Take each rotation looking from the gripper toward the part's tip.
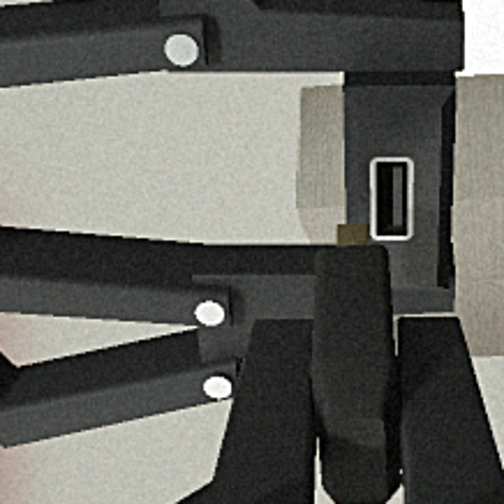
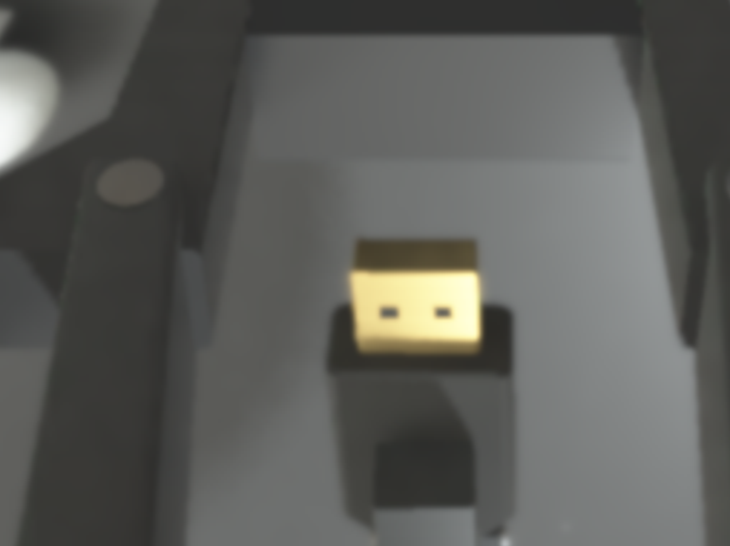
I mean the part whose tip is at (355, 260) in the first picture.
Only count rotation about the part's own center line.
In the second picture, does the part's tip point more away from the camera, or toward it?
Toward
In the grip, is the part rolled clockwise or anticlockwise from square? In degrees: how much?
Anticlockwise, 2 deg
